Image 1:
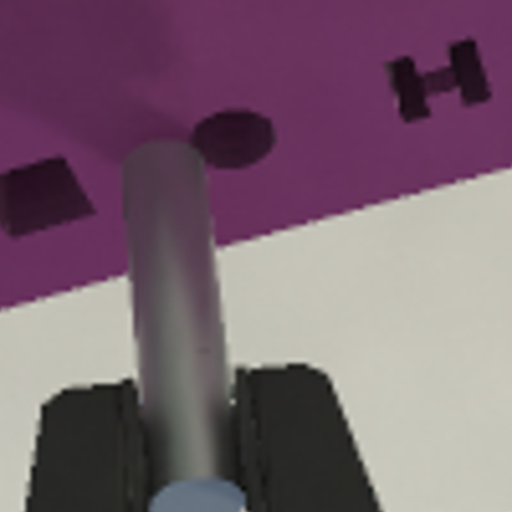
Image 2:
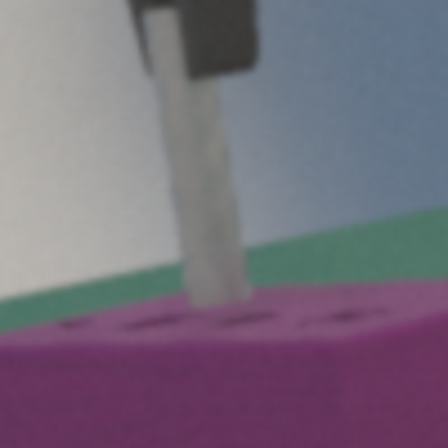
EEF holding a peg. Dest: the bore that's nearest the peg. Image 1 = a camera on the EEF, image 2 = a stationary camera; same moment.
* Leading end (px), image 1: (162, 169)
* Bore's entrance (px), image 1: (232, 139)
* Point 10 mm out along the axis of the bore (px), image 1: (245, 230)
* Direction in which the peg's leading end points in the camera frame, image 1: [-0.12, -0.81, 0.57]
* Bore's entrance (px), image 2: (247, 319)
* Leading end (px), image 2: (220, 301)
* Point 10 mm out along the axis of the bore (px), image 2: (233, 229)
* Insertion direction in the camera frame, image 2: [0.15, 0.99, 0.06]
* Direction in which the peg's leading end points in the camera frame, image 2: [0.15, 0.99, 0.06]
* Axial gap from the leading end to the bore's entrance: 1.9 mm
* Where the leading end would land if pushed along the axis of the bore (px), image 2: (223, 318)
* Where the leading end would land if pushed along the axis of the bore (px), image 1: (160, 152)
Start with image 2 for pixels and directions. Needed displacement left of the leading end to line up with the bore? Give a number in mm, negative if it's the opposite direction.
-2.6
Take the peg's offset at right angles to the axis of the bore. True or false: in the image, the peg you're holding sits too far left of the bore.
True
